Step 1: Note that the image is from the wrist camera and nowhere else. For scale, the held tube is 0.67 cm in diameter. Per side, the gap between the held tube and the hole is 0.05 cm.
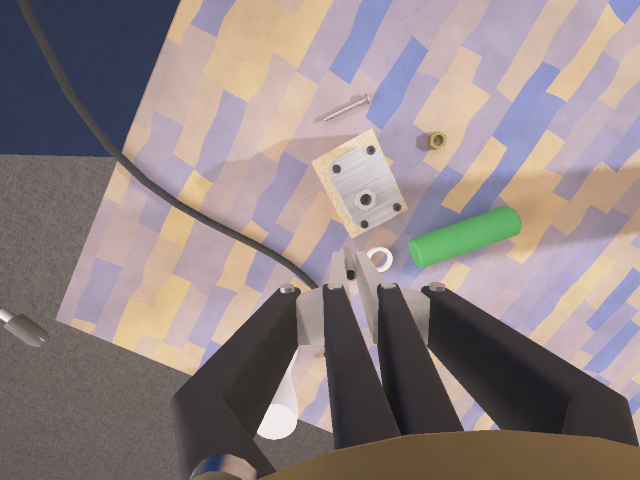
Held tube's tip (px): (345, 252)
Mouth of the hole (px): (365, 199)
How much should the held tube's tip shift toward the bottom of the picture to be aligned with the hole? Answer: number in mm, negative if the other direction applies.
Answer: -32.3
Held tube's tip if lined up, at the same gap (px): (369, 202)
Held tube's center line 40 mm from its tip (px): (349, 270)
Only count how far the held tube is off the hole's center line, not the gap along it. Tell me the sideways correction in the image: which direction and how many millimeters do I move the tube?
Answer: Right, 14.2 mm
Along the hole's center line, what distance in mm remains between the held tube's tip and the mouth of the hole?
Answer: Hard to tell when looking along the axis: probably 3 to 23 mm. A side view would settle it.
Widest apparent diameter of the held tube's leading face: 10 px
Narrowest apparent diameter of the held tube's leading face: 10 px
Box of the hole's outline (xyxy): [360, 193, 371, 205]
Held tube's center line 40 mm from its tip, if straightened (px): (356, 275)
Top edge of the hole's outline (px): (366, 193)
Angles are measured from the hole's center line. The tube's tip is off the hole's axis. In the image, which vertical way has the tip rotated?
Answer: Down
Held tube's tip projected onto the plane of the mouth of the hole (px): (343, 247)
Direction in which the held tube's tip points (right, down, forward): [0.03, -0.19, 0.98]
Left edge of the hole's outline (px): (360, 199)
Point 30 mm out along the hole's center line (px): (377, 206)
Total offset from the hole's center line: 35.2 mm
